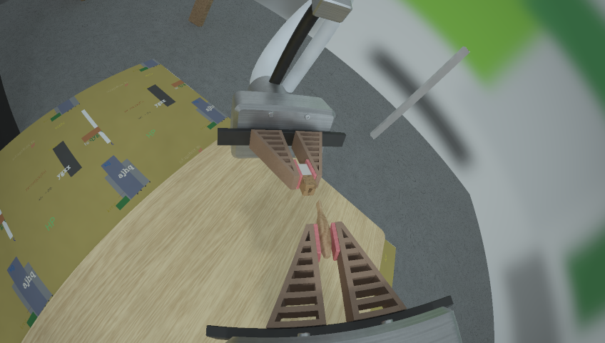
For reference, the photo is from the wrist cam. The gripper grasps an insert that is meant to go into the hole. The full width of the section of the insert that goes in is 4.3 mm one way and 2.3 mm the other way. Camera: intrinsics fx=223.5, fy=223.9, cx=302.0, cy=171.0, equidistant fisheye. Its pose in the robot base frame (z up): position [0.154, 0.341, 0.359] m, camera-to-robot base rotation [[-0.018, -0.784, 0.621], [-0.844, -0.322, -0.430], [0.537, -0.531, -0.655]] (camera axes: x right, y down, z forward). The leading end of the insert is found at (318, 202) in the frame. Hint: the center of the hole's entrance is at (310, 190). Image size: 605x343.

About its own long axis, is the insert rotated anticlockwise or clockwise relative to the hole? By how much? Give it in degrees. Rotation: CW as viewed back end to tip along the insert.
Hard to tell from this view: probably between 33.0° clockwise and 27.0° anticlockwise. I'd look again from closer, or from another side.
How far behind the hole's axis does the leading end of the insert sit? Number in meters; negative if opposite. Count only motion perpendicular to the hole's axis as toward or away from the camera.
0.0012
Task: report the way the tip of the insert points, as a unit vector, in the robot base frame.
[0.99, -0.03, -0.15]
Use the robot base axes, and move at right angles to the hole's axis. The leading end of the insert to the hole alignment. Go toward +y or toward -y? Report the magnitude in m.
+y, 0.0022 m
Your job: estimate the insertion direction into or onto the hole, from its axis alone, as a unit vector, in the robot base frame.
[0.95, 0.16, -0.28]
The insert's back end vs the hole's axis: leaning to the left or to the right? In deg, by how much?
left, 12.9°
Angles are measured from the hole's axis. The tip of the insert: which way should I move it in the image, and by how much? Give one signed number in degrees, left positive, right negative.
12.9°
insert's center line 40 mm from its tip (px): (326, 256)
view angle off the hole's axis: 50.8°
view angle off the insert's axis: 51.9°
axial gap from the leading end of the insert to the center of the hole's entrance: 0.0111 m
